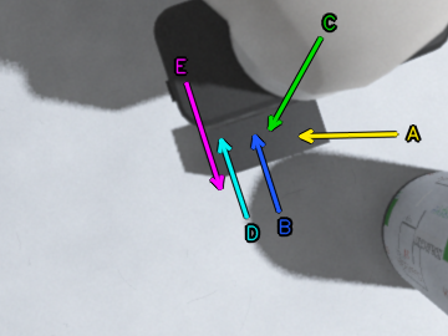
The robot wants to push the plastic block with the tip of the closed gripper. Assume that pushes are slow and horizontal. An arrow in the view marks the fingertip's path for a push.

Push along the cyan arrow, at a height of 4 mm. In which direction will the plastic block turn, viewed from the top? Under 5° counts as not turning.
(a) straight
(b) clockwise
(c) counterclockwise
b
